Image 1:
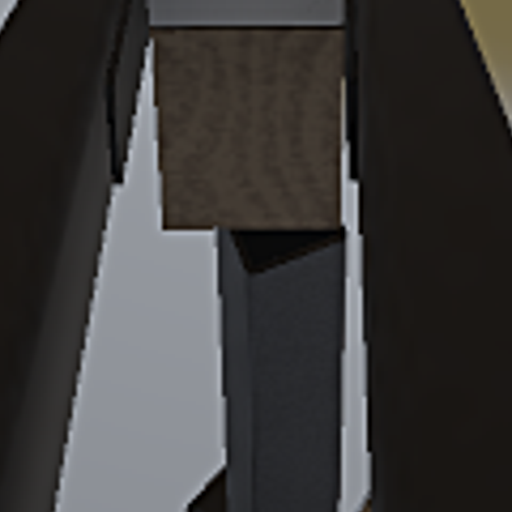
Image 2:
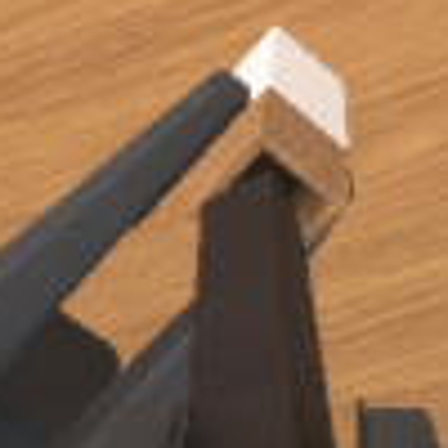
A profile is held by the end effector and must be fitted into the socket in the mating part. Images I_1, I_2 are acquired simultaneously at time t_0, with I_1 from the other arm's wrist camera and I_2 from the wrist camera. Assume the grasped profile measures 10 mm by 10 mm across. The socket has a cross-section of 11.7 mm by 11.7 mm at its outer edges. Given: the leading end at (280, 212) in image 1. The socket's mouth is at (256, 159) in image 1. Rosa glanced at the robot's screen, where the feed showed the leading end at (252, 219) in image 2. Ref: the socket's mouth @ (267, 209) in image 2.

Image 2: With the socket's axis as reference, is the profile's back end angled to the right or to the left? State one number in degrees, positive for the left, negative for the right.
-3

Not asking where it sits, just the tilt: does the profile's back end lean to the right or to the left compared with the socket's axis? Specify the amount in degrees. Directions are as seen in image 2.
3° right

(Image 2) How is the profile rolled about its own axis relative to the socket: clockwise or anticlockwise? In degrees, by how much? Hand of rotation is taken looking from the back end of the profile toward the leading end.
23° clockwise

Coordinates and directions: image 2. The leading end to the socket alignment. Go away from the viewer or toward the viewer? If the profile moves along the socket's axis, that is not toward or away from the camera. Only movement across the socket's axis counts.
Away

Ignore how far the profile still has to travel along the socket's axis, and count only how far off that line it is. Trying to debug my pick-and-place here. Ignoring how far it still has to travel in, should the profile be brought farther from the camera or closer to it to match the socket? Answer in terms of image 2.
Farther

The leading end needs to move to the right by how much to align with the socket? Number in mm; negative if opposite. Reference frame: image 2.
2

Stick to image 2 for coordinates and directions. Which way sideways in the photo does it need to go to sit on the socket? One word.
right

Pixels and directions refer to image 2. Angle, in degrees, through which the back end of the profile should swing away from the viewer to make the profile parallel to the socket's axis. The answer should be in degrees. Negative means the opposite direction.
4
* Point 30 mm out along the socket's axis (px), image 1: (262, 389)
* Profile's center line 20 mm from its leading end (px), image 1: (281, 348)
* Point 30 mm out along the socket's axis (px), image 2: (257, 315)
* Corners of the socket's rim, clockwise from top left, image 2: (263, 151), (330, 205), (272, 265), (205, 213)
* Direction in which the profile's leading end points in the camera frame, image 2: [-0.13, -0.28, 0.95]
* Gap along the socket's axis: 6 mm
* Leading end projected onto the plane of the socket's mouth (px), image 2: (254, 200)
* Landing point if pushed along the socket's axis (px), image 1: (279, 160)
